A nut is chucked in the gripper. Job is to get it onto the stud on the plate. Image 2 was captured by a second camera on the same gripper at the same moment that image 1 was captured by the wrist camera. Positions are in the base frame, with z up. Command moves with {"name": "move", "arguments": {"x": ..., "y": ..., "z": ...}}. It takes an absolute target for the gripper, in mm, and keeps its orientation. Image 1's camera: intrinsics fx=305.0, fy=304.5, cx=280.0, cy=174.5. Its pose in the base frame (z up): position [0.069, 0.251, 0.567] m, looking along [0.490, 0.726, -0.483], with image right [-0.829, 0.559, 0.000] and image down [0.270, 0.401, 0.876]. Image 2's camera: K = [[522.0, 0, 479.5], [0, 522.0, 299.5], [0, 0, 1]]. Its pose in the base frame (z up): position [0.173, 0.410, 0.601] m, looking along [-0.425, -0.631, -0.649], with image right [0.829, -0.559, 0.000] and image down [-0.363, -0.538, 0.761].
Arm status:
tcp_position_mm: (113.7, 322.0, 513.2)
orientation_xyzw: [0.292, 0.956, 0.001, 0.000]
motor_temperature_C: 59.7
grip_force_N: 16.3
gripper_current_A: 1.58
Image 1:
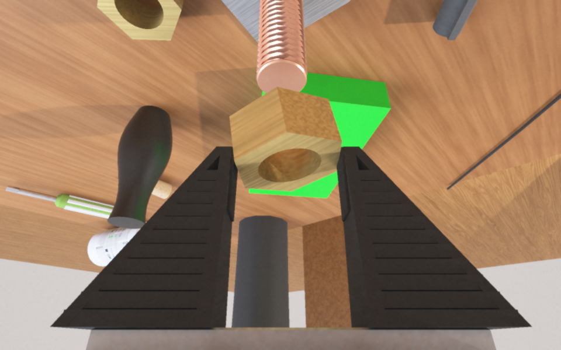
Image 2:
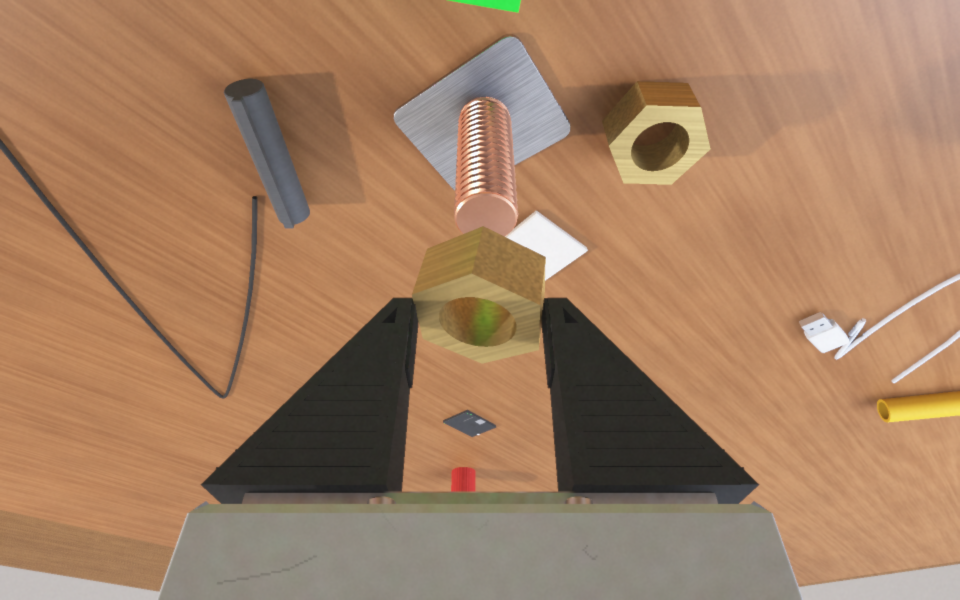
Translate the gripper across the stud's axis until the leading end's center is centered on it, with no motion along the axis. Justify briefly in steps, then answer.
Now at (113.7, 322.0, 513.2)
Move by (0.5, 1.3, 0.0)
x: 113.7 + 0.5 = 114.2
y: 322.0 + 1.3 = 323.3
z: 513.2 + 0.0 = 513.2
So: {"name": "move", "arguments": {"x": 114.2, "y": 323.3, "z": 513.2}}
